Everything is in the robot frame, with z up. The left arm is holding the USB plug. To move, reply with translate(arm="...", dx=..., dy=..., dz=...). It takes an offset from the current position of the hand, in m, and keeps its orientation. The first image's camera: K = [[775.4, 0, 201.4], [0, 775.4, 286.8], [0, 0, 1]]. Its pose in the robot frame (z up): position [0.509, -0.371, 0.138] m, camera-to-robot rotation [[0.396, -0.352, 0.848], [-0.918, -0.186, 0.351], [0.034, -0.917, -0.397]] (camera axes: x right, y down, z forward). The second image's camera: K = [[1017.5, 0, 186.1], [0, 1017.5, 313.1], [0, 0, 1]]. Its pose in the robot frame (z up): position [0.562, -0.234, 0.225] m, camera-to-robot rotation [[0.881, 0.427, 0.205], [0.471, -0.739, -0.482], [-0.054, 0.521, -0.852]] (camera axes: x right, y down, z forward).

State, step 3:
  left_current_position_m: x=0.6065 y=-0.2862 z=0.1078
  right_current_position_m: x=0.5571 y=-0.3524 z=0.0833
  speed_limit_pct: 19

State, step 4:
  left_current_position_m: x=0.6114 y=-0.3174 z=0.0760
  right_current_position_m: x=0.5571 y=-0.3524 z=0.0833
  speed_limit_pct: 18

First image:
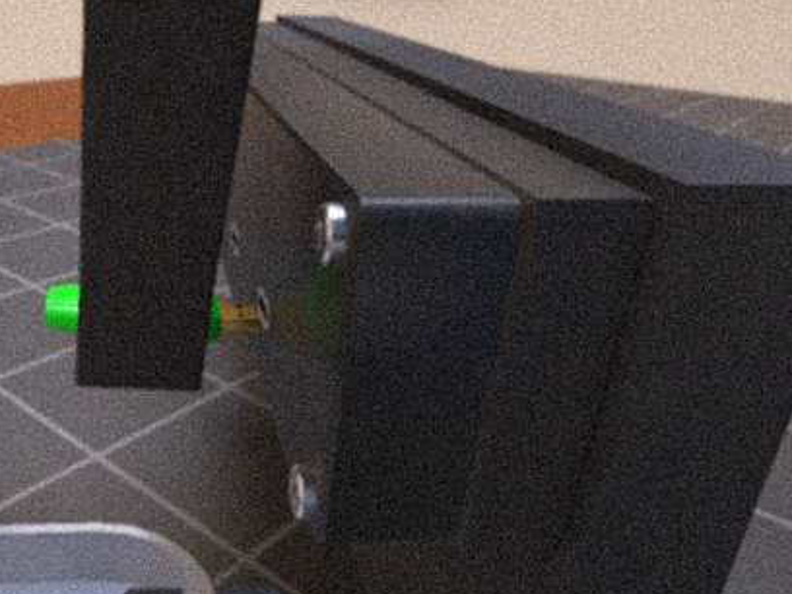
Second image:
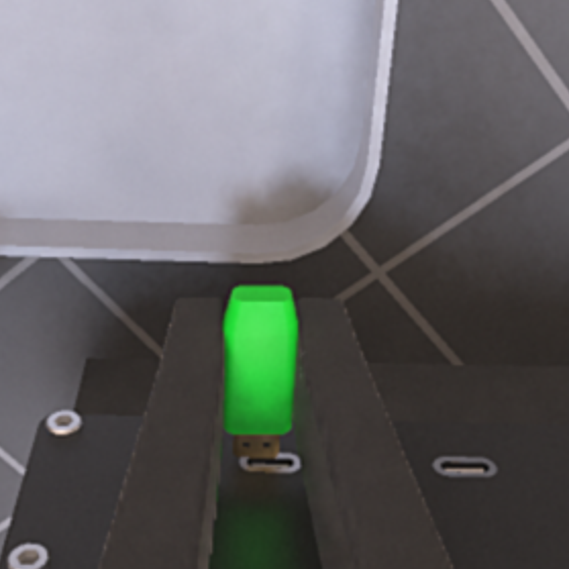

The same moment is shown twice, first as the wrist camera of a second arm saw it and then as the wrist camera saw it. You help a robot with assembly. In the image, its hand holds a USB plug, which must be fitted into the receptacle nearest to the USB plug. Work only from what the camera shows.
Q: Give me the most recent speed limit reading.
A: 18%

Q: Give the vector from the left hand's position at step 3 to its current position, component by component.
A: x=0.0049 y=-0.0312 z=-0.0318

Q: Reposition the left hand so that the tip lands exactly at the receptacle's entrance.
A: translate(arm="left", dx=0.0029, dy=0.0002, dz=0.0008)
